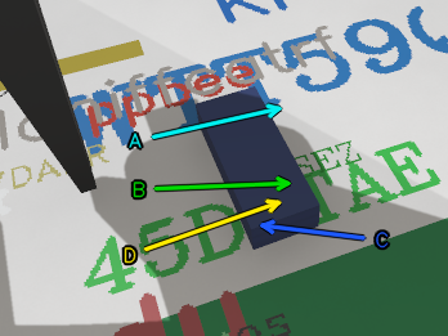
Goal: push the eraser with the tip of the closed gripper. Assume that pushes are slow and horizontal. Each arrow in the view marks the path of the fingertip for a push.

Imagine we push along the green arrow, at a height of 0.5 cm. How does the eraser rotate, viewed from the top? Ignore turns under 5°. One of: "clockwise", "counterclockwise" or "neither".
counterclockwise
